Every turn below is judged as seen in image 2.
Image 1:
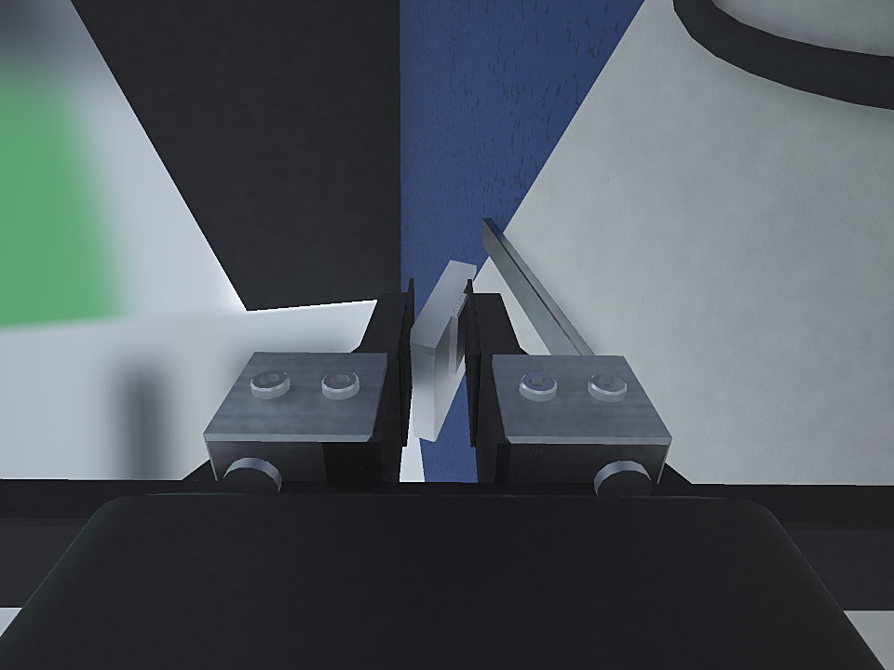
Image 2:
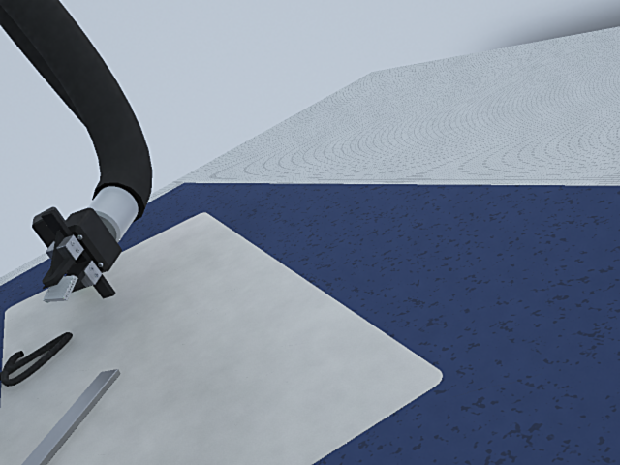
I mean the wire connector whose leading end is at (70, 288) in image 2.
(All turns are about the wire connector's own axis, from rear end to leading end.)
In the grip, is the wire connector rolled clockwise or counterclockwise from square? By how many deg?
19° counterclockwise
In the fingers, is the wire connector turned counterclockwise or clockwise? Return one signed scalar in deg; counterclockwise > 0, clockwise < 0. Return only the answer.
19
